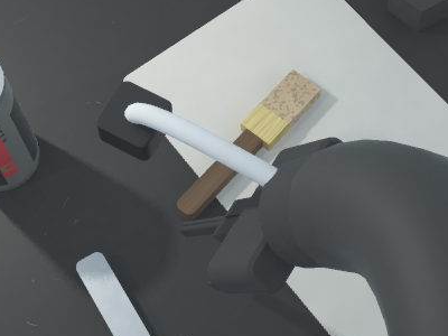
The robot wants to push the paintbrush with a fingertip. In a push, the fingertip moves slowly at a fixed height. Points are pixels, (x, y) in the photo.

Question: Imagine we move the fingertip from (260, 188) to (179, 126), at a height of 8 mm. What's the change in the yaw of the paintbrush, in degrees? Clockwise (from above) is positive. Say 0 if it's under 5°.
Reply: 44
